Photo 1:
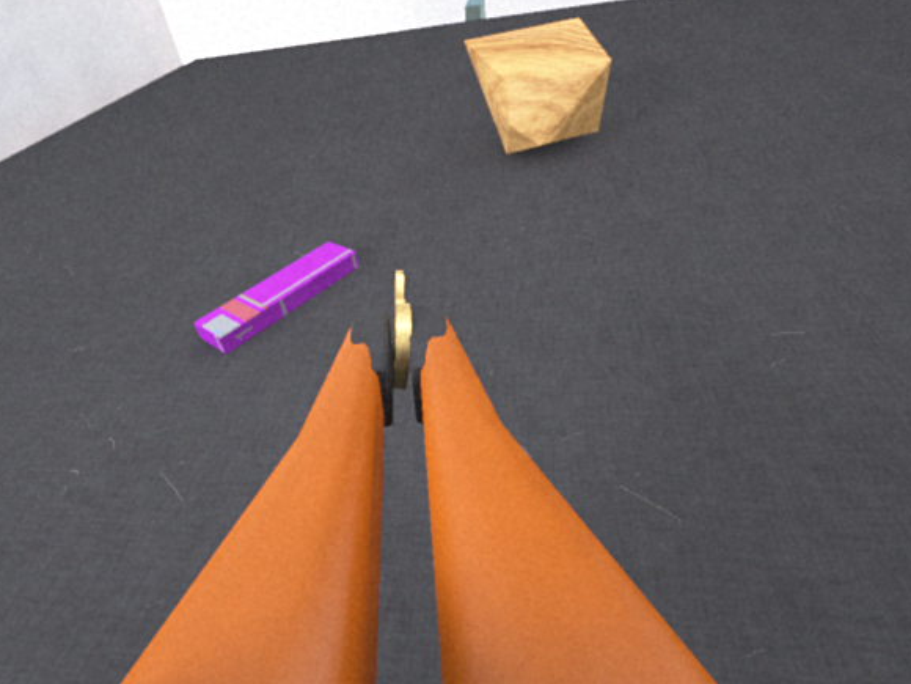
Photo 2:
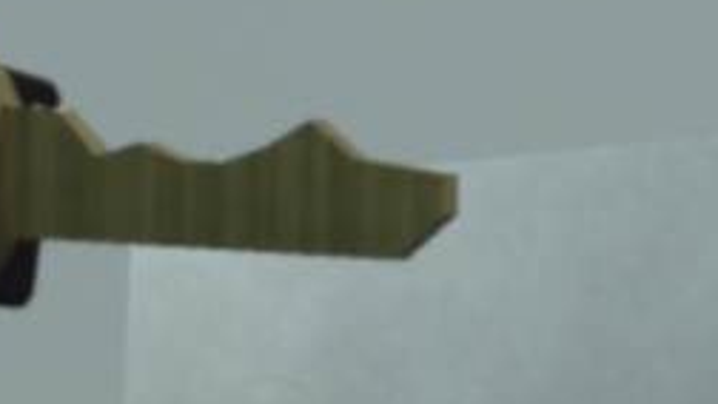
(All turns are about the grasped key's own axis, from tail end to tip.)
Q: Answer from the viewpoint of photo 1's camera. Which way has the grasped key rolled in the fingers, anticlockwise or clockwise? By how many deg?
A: Clockwise, 9 deg
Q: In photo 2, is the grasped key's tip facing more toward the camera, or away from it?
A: Toward
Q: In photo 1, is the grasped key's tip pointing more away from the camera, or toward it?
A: Away
